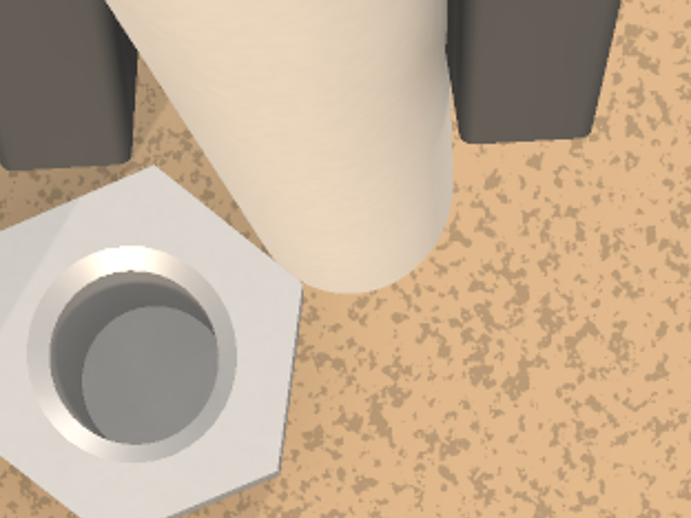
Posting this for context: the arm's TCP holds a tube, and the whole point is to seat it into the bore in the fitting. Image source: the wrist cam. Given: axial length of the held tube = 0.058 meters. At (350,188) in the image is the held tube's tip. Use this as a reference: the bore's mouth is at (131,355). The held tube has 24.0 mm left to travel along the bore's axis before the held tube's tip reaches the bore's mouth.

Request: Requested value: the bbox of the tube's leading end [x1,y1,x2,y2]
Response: [249, 80, 452, 293]

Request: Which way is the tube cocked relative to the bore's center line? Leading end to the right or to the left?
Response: Right

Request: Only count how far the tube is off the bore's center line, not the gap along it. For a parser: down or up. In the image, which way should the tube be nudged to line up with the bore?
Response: down

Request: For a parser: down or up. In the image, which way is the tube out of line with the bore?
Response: up

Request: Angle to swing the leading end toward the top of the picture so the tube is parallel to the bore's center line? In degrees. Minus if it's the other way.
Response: 0
